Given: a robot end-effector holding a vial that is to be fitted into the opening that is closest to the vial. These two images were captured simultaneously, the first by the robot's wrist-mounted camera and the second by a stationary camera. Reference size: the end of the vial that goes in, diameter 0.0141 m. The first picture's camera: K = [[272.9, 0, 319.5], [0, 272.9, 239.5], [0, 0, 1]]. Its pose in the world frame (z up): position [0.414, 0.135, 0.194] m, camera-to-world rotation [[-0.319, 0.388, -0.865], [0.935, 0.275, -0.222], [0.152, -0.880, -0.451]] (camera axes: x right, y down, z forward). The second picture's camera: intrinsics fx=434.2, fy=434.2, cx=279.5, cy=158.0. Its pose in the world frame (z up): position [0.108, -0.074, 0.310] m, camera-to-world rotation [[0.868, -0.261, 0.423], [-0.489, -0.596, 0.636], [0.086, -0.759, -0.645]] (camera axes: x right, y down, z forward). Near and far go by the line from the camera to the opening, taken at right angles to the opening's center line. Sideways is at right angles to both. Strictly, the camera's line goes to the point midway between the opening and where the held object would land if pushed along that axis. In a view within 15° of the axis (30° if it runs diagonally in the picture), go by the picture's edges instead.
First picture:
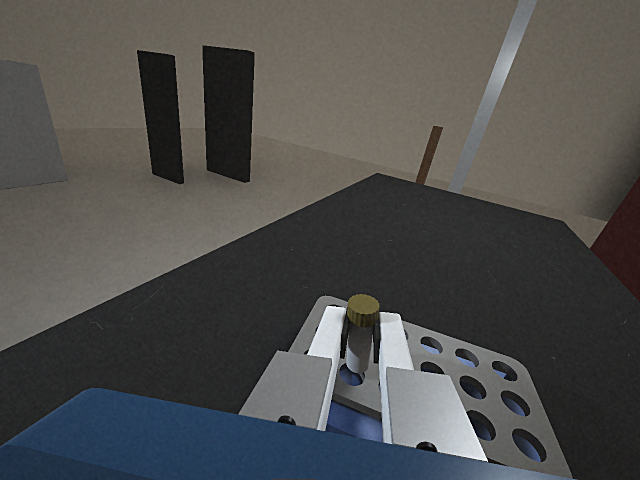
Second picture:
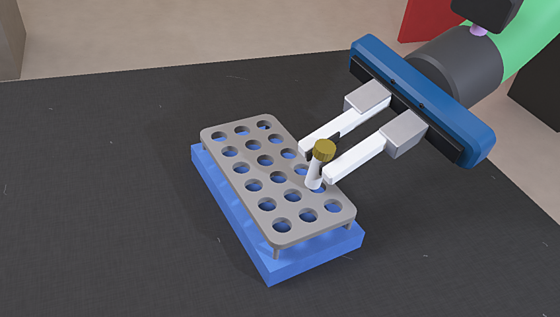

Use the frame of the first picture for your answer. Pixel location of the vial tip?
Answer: (357, 364)
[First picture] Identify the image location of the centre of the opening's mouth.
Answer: (352, 373)
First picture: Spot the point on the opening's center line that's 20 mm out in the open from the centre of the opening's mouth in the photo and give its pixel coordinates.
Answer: (359, 351)
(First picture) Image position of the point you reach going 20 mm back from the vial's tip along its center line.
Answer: (359, 341)
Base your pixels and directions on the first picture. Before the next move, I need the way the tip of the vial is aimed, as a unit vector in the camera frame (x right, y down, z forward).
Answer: [-0.01, 0.90, 0.43]
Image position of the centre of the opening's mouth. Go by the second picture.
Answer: (317, 186)
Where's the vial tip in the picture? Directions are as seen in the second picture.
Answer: (312, 184)
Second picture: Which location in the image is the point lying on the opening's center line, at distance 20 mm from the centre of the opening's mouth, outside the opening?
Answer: (320, 169)
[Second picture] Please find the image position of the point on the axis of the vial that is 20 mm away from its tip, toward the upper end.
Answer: (317, 169)
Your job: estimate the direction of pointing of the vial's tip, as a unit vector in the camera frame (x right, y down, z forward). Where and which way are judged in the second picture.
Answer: [-0.17, 0.67, 0.72]
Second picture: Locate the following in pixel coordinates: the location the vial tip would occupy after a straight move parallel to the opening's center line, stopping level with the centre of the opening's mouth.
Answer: (311, 187)
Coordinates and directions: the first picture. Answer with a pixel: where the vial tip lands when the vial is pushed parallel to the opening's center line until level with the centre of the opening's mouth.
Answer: (356, 368)
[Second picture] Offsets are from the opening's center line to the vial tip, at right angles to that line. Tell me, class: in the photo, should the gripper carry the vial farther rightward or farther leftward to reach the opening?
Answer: It should carry it farther rightward.
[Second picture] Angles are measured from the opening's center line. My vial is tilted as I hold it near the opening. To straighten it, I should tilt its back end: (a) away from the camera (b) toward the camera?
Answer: a
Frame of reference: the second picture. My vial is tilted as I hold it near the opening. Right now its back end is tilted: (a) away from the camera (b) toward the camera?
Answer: b
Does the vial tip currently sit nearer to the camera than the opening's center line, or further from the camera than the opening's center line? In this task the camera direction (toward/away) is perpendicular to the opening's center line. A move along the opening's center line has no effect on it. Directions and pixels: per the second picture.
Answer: Nearer
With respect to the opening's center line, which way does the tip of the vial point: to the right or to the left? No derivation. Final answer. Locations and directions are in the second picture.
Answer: Left
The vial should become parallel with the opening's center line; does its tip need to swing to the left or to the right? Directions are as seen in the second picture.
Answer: Right
